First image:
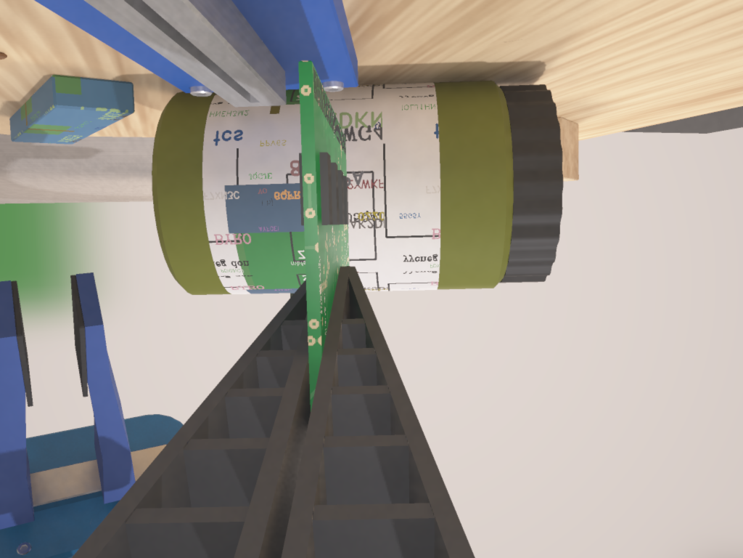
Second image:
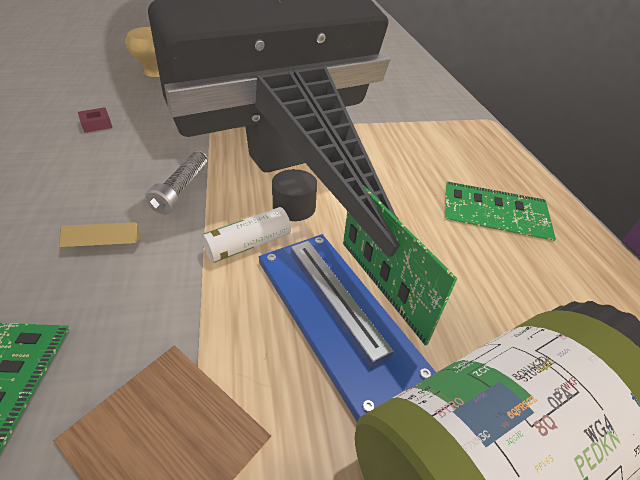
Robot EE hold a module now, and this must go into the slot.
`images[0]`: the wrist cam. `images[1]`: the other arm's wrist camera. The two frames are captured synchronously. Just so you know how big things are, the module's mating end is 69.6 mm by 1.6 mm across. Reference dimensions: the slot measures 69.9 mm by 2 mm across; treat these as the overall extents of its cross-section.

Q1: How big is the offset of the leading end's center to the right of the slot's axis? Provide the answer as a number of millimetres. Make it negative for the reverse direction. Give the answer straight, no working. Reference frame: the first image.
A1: 19
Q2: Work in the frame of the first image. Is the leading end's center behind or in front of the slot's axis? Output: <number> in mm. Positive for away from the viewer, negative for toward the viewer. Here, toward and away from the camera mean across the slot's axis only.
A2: 8
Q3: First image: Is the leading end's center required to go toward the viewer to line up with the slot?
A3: yes
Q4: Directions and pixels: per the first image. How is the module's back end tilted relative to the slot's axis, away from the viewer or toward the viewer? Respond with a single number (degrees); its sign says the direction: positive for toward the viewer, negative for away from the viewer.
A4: 0
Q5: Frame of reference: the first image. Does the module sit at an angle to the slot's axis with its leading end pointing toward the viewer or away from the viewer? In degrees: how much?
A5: 0°
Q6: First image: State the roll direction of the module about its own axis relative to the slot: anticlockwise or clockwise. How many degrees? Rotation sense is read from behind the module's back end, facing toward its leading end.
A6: 1° clockwise
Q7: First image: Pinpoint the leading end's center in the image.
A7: (329, 110)
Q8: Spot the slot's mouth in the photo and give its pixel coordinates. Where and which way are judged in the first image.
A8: (205, 60)
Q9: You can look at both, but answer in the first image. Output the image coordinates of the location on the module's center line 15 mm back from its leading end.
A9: (332, 200)
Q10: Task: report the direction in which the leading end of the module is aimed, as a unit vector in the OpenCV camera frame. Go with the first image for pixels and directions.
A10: [-0.03, -1.00, -0.08]
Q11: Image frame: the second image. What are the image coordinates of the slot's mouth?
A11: (336, 292)
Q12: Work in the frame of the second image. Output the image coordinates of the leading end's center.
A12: (380, 289)
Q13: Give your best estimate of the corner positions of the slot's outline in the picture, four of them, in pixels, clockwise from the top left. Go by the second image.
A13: (302, 250), (306, 249), (378, 345), (374, 346)
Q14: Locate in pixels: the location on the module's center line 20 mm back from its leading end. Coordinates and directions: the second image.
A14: (387, 260)
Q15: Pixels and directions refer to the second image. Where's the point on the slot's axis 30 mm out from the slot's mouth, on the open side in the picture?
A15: (342, 249)
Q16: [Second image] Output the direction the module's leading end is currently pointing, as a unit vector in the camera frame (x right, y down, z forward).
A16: [-0.05, 0.72, 0.69]
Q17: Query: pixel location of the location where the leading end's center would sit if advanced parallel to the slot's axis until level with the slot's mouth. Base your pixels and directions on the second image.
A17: (378, 296)
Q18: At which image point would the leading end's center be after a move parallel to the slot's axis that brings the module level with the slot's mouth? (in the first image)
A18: (328, 74)
